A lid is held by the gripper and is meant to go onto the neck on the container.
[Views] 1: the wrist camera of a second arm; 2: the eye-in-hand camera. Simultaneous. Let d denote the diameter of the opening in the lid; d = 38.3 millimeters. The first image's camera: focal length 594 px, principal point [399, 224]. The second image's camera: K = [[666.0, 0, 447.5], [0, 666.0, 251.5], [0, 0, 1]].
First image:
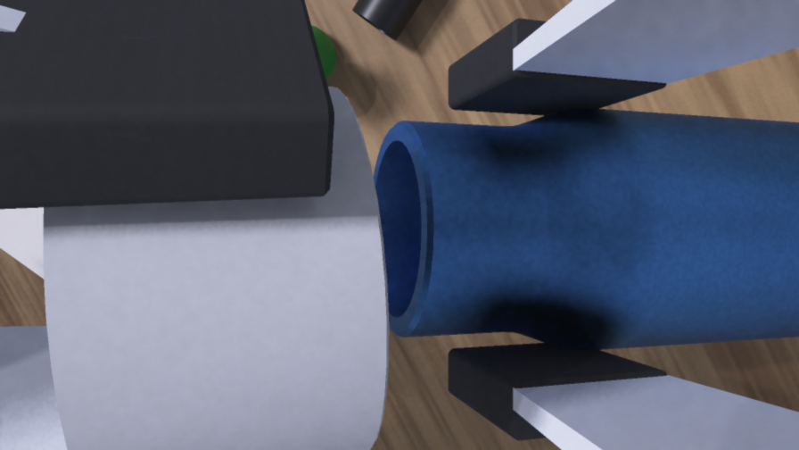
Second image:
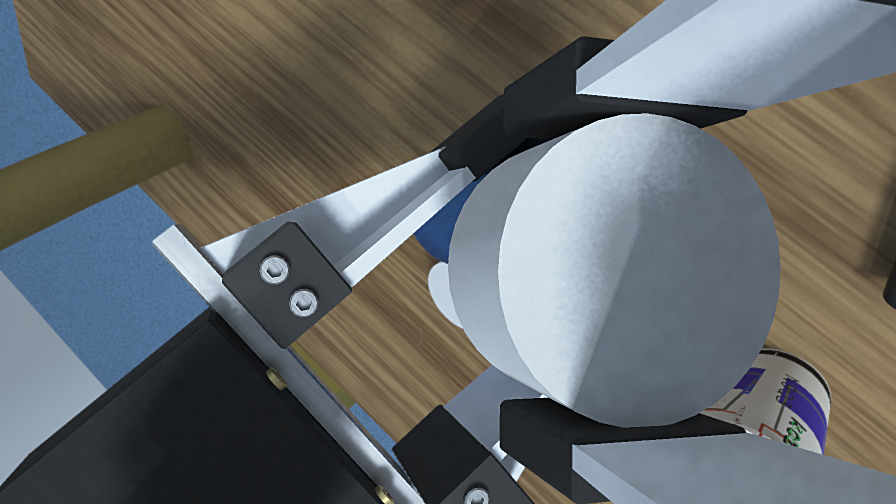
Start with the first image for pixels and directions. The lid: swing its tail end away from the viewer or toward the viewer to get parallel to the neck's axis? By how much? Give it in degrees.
away, 0.3°
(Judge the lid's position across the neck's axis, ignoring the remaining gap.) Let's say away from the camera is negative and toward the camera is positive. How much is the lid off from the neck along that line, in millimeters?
+26.2 mm
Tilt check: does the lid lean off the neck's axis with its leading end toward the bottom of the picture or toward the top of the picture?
up
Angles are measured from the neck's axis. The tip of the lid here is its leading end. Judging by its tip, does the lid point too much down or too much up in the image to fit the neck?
up
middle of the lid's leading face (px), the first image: [340, 267]
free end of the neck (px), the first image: [393, 228]
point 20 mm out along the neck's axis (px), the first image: [274, 228]
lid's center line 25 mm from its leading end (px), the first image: [114, 287]
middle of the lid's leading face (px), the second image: [566, 266]
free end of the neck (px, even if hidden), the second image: [637, 195]
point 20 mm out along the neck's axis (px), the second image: [702, 192]
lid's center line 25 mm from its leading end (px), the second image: [642, 270]
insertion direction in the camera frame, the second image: [-0.30, -0.05, 0.95]
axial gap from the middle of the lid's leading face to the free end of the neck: 14.2 mm
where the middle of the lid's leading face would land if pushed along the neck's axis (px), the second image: [532, 261]
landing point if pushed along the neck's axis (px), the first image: [449, 265]
